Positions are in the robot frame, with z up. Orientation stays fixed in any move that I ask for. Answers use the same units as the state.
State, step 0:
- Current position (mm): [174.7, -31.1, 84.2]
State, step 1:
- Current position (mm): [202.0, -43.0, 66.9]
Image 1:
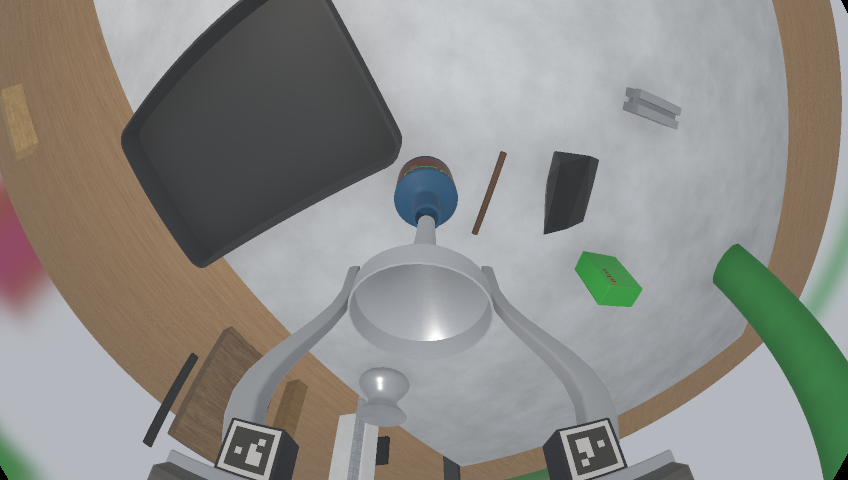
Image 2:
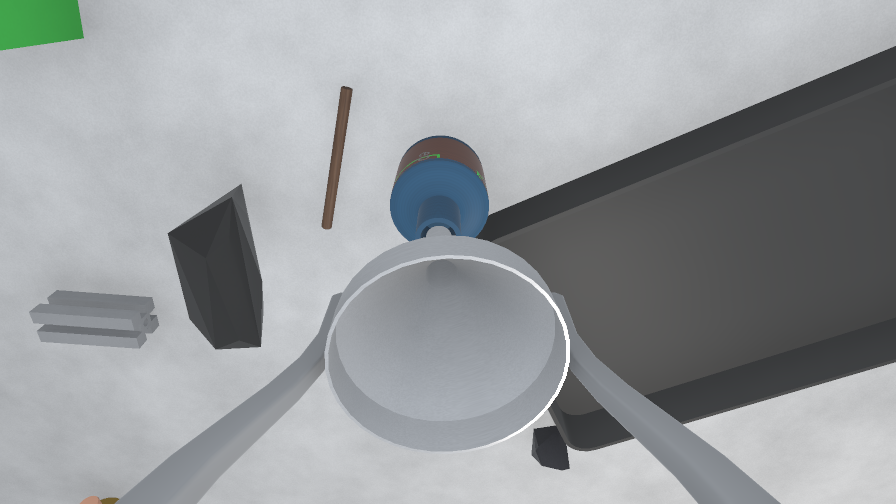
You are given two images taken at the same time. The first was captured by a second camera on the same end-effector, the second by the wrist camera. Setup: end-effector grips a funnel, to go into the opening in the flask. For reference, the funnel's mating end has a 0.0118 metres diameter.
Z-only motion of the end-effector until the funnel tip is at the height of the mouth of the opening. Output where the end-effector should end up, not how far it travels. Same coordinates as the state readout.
[202.0, -43.0, 64.4]
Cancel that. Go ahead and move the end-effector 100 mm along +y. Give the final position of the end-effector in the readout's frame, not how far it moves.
[202.0, 57.0, 66.9]
